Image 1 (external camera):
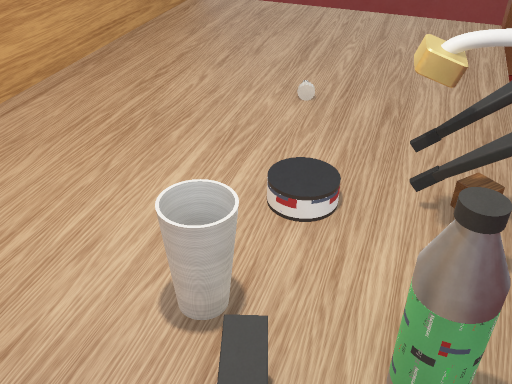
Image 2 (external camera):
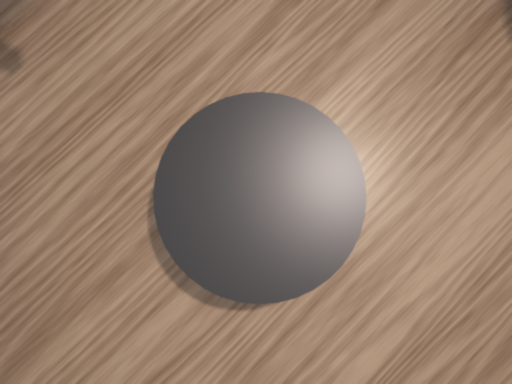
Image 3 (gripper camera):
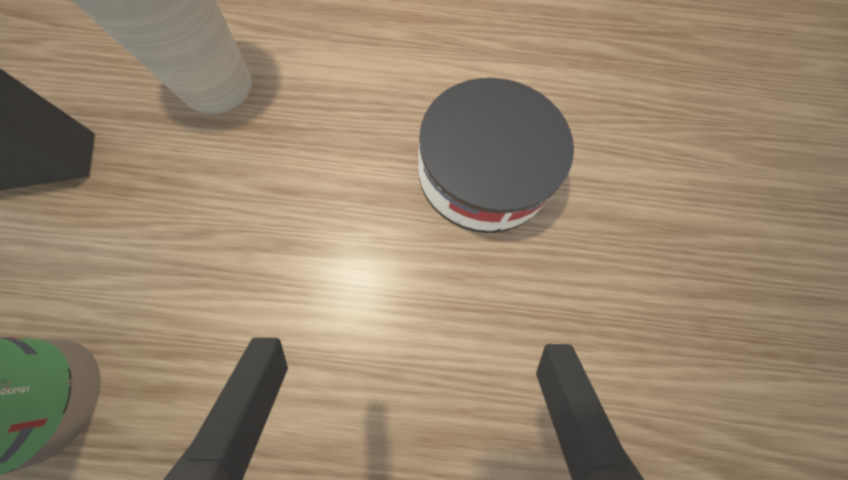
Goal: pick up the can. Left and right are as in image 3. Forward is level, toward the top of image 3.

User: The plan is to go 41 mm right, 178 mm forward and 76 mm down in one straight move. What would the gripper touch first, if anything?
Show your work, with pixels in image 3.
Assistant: Path of the gripper's tip: (413, 356) to (478, 70)
Height above the table: 93 mm to 17 mm
After 139 mm, a finger hits the can at (539, 126).
Answer: The can
